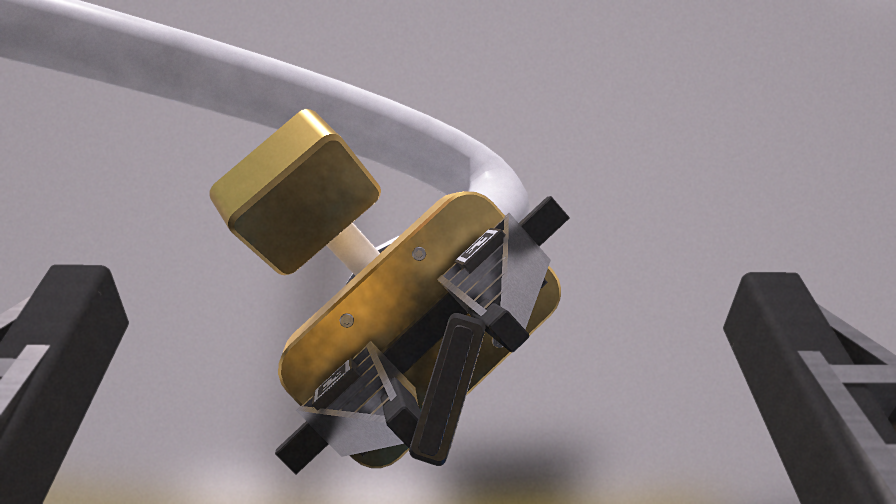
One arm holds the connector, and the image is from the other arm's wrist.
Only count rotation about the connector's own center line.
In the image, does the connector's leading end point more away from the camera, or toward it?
toward
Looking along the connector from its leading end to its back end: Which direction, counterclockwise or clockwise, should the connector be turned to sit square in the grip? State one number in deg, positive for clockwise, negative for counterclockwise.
+30
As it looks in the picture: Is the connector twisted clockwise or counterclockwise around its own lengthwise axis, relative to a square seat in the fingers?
counterclockwise
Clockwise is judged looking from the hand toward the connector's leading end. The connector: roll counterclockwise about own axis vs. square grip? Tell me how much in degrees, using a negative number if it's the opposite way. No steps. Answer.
-30
